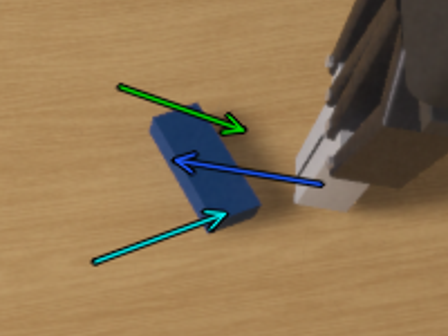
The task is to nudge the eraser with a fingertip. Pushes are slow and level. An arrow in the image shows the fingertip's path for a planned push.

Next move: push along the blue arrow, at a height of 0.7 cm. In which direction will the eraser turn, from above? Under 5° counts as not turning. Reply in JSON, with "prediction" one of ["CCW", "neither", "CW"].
{"prediction": "CW"}
